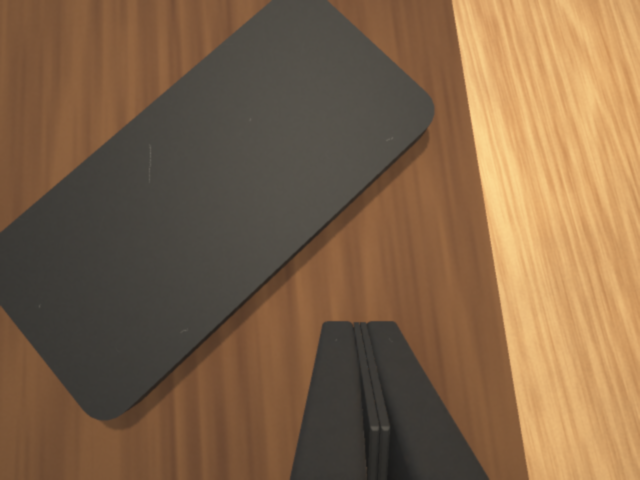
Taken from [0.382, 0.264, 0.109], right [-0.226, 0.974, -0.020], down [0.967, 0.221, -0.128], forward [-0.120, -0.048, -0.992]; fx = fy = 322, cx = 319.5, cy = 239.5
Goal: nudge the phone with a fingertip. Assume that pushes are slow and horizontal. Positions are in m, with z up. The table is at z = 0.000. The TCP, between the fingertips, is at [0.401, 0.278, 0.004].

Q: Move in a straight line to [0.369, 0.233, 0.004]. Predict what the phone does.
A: It slides along with almost no turn.

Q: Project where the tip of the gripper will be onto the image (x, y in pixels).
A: [244, 224]
